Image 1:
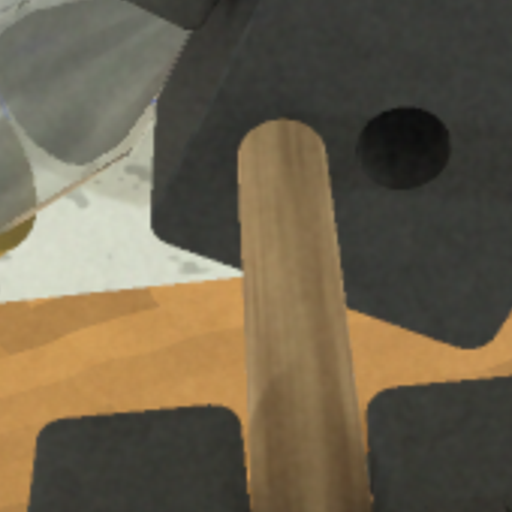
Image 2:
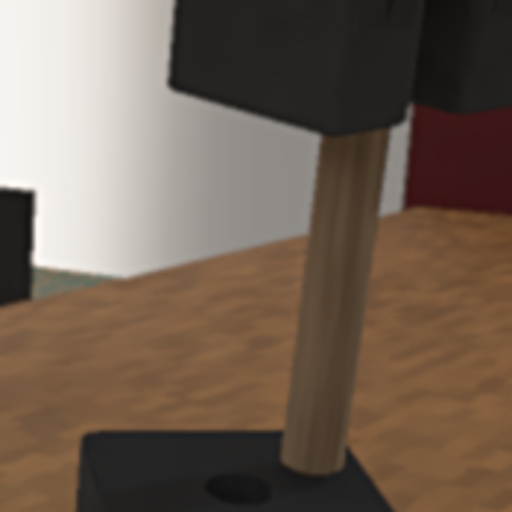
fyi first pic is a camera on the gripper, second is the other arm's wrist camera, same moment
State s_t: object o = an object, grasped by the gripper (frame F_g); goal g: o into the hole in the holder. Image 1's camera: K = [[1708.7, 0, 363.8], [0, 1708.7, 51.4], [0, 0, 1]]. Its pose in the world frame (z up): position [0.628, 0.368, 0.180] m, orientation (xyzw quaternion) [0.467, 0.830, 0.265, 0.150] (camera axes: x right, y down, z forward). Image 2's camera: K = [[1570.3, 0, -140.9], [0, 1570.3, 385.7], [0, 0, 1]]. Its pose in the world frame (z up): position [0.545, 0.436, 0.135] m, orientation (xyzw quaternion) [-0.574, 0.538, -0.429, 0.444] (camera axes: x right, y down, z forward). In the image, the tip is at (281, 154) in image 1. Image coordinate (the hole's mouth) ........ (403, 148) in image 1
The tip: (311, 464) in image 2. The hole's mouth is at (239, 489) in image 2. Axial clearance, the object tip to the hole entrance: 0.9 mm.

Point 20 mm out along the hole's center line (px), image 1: (441, 328)
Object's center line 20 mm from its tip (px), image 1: (297, 338)
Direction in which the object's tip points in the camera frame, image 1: [-0.09, -0.46, 0.89]
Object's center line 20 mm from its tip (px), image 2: (337, 265)
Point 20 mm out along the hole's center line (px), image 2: (262, 287)
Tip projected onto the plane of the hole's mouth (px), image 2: (310, 473)
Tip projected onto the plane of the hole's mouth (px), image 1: (281, 147)
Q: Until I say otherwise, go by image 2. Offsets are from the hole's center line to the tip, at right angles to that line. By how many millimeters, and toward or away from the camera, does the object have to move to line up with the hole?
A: 5.3 mm toward the camera.
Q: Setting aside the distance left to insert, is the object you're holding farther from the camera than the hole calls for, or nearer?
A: Farther
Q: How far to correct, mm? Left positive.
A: 6.2 mm
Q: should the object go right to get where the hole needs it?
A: no
